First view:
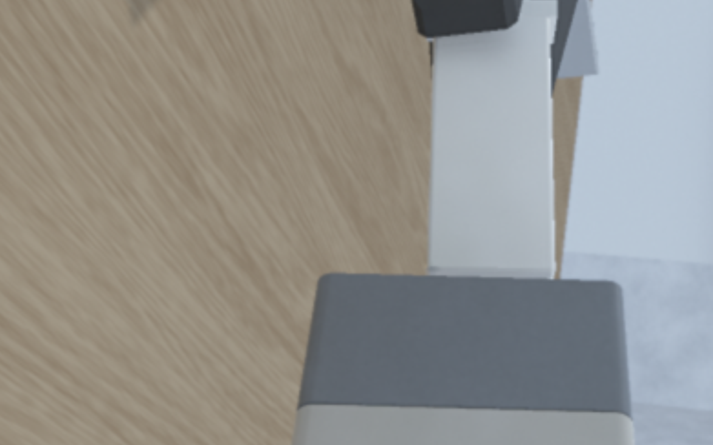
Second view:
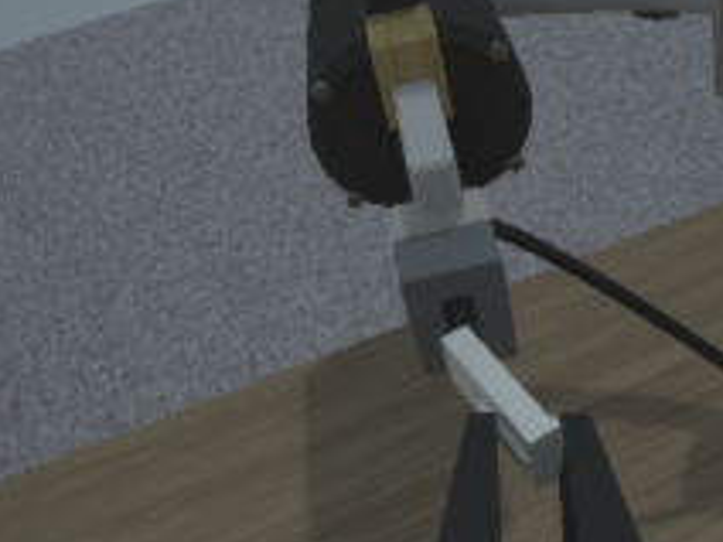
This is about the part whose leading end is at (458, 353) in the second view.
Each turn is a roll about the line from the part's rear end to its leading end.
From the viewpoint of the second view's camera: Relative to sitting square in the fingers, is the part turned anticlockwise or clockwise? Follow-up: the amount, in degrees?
anticlockwise, 12°
